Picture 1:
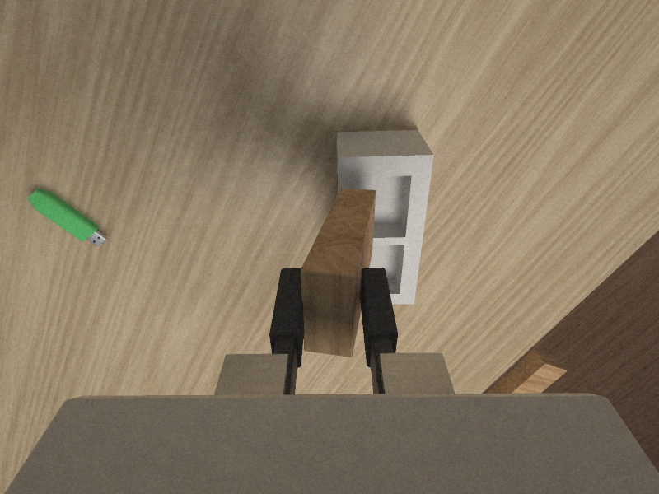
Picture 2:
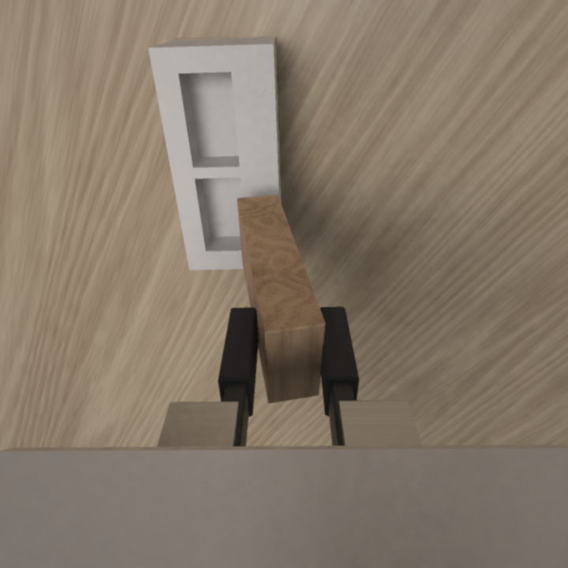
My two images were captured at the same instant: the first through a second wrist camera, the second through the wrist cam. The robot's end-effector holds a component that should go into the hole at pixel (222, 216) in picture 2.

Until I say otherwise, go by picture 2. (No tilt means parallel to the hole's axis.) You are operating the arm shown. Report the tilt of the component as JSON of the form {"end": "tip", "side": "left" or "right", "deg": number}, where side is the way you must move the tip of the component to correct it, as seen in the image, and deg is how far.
{"end": "tip", "side": "right", "deg": 11.9}

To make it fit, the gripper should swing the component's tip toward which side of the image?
Right

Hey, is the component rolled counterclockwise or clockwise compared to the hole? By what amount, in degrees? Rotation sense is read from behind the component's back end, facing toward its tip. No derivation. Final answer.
clockwise, 0.9°

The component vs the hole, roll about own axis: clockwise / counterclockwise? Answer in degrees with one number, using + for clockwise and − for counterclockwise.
0.9

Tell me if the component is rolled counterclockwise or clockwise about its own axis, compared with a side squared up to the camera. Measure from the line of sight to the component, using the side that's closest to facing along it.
clockwise

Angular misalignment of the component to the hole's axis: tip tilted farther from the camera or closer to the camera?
closer

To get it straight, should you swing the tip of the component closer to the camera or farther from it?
farther
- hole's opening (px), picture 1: [389, 208]
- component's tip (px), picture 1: [357, 220]
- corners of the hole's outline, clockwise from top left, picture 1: [371, 176], [411, 175], [405, 237], [368, 238]
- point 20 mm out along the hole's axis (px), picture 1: [395, 230]
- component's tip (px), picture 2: [258, 229]
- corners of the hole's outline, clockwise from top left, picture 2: [194, 178], [240, 177], [247, 250], [205, 251]
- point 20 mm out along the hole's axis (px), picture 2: [215, 238]
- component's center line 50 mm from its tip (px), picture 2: [281, 316]
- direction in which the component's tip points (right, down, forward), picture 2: [-0.18, -0.63, 0.75]
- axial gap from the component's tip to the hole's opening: 11.9 mm
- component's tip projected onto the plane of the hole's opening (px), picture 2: [260, 217]
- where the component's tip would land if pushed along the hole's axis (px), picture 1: [355, 207]

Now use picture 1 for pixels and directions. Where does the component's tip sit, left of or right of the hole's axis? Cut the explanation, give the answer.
left

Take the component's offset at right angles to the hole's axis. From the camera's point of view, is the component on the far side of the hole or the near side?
The near side

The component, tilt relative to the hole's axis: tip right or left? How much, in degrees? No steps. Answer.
right, 9.2°
